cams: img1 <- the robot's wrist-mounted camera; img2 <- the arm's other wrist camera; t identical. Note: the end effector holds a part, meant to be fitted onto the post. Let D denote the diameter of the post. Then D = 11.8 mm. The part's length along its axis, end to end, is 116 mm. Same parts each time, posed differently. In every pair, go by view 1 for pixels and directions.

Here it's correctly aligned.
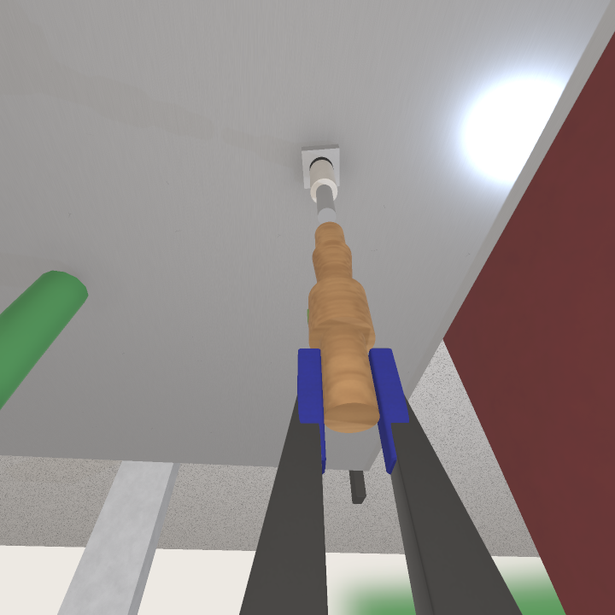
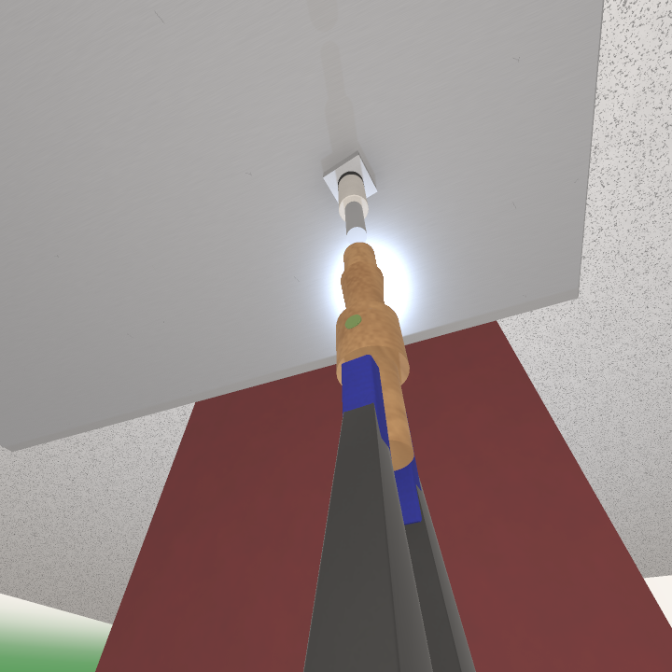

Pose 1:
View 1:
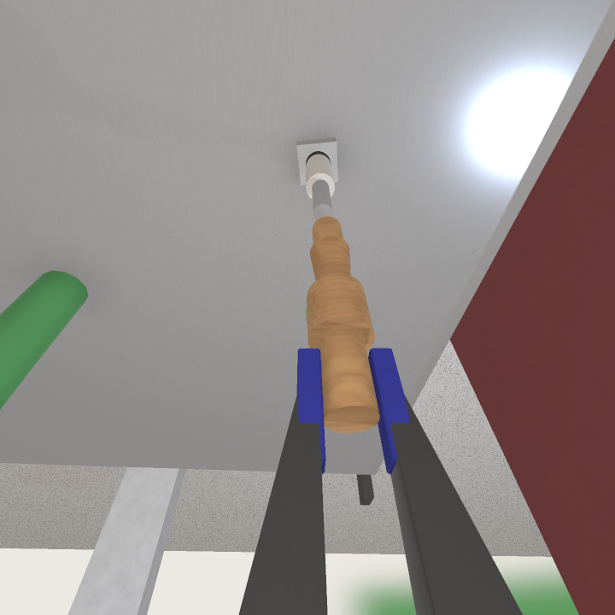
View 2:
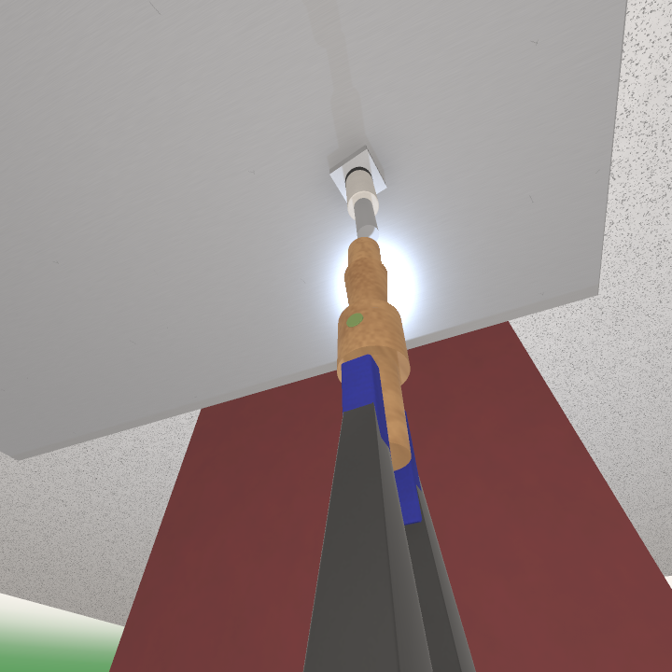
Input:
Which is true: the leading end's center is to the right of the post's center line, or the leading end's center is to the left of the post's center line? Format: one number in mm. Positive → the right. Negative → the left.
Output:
1.2
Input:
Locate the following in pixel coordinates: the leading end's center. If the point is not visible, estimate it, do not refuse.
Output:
(326, 229)
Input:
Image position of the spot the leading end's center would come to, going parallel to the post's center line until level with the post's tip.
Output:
(325, 220)
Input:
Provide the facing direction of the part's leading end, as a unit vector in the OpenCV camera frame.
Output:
[-0.02, -0.68, 0.73]

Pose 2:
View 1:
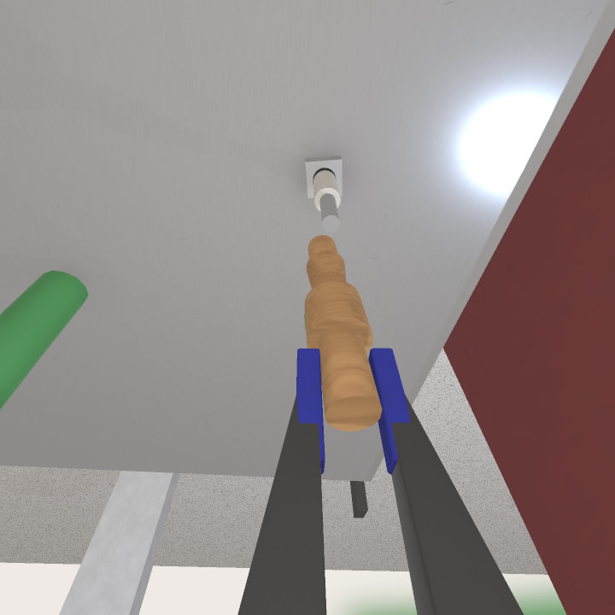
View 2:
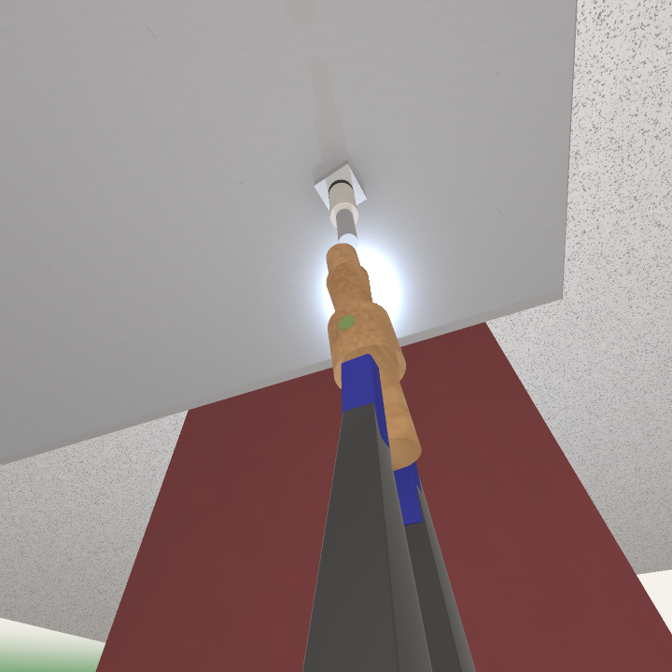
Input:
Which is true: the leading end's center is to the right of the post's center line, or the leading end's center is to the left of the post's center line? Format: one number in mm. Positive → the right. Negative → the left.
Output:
-7.4
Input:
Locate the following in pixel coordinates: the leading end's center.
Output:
(321, 248)
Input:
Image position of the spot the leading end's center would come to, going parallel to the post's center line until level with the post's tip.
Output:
(320, 227)
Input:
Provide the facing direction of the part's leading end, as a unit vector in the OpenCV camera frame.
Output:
[-0.05, -0.58, 0.81]

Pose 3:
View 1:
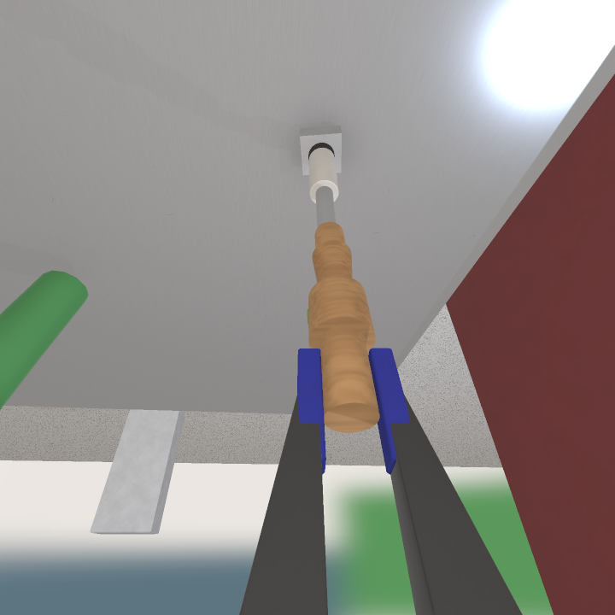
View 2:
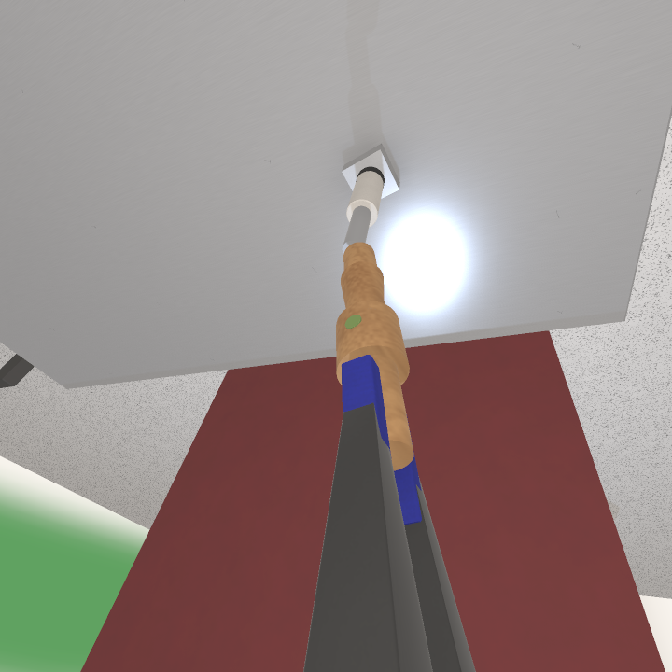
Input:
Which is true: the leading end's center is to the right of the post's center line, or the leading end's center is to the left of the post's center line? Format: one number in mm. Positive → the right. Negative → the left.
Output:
1.1
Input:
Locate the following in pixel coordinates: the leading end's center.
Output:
(329, 234)
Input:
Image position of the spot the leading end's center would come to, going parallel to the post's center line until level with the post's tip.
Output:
(328, 226)
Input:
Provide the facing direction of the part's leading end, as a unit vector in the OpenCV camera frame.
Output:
[-0.01, -0.65, 0.76]

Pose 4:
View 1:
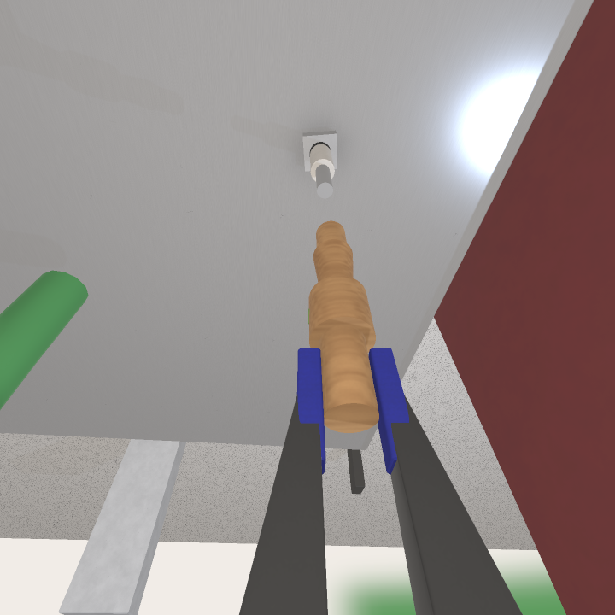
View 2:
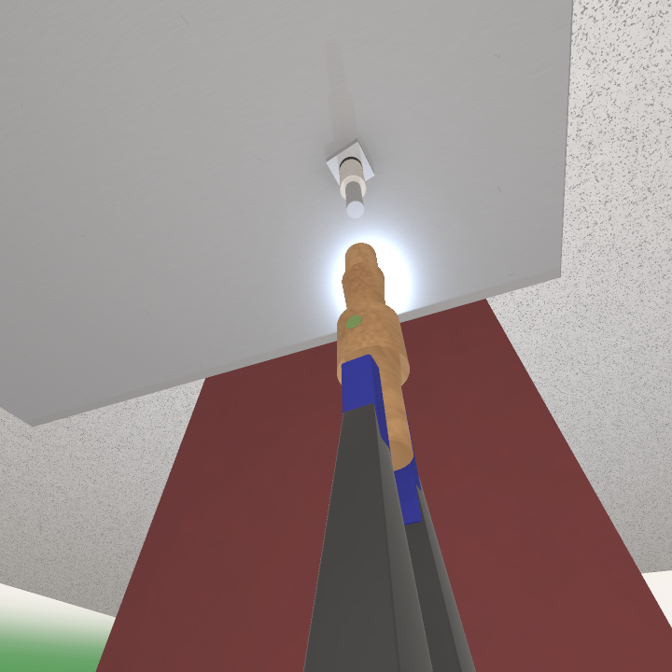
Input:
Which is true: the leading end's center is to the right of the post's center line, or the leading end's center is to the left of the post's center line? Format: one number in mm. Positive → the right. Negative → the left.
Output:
0.0
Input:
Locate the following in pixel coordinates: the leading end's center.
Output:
(330, 234)
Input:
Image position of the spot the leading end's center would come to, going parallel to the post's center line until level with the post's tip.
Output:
(325, 190)
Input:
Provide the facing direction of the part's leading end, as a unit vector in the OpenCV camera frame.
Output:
[0.00, -0.66, 0.75]

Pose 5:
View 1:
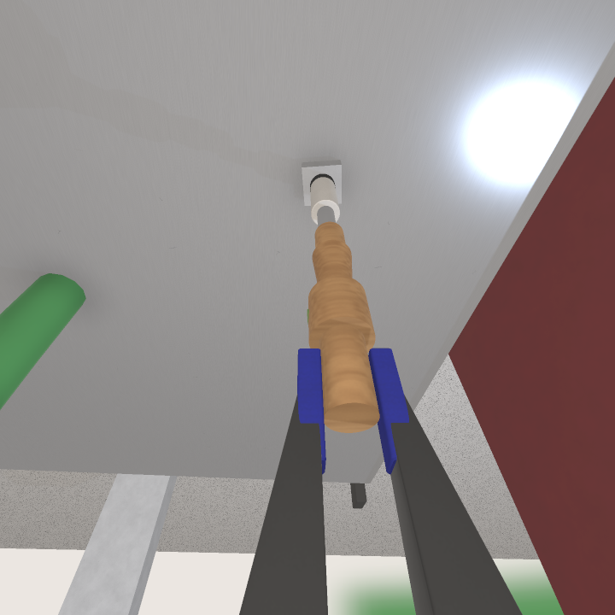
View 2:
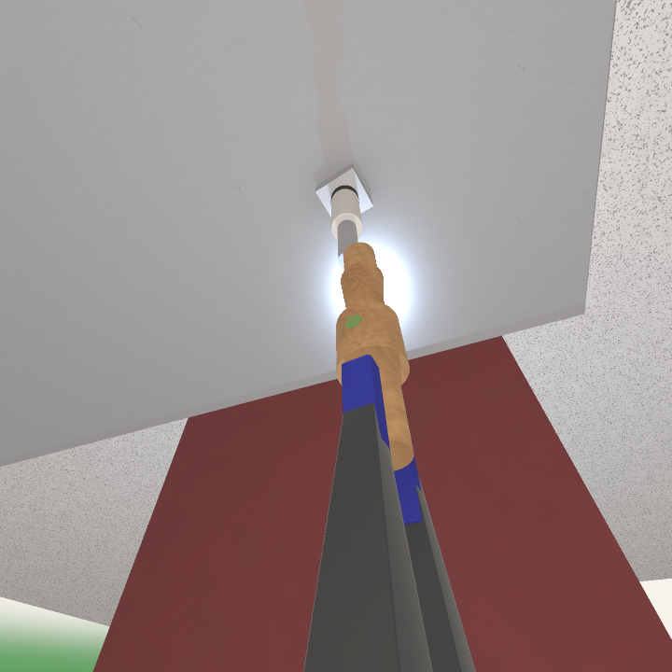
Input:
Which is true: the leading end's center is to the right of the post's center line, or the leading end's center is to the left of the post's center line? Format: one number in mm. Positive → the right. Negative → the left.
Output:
0.7
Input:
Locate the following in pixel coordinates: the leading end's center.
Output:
(329, 234)
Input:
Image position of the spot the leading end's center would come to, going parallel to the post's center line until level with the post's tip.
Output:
(329, 234)
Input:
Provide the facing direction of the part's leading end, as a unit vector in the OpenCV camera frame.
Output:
[-0.01, -0.65, 0.76]
